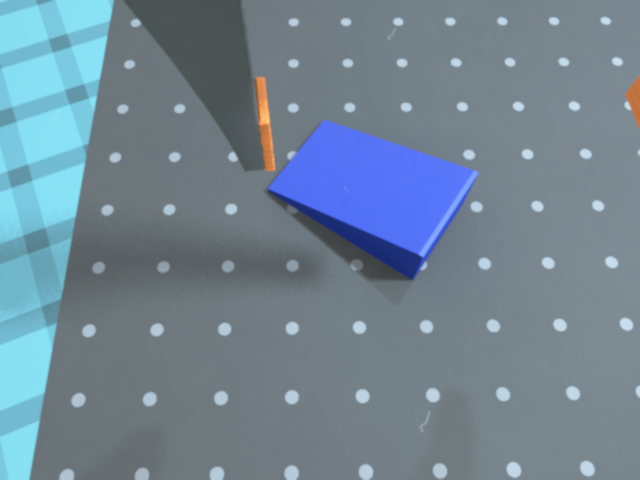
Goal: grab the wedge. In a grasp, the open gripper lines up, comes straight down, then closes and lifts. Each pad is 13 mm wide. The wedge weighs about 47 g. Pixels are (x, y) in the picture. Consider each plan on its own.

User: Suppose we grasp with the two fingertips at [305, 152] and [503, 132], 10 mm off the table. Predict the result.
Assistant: It slips out of the fingers as they lift.

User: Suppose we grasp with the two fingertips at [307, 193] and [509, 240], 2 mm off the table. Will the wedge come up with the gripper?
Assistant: No
